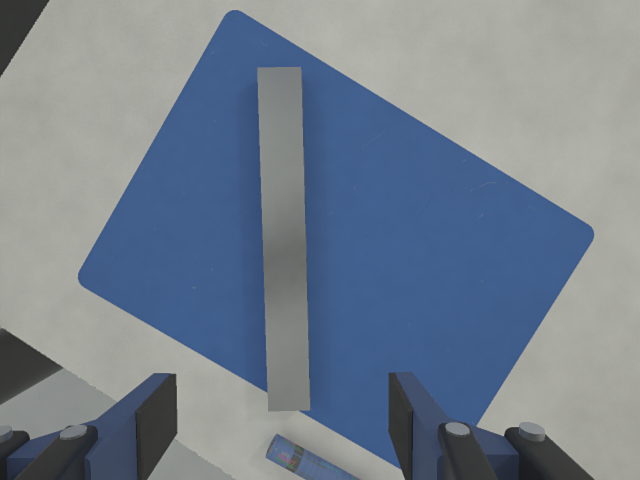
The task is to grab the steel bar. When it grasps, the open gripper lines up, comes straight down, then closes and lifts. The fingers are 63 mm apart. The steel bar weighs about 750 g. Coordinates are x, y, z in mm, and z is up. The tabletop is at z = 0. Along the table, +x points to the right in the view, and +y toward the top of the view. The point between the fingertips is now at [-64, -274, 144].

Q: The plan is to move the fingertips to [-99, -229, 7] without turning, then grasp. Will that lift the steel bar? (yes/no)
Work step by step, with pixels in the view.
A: Open fingertips: [200, 235] and [295, 235]
Their height above the table: 7 mm
Way in: a finger hits the steel bar at [295, 222].
Answer: no
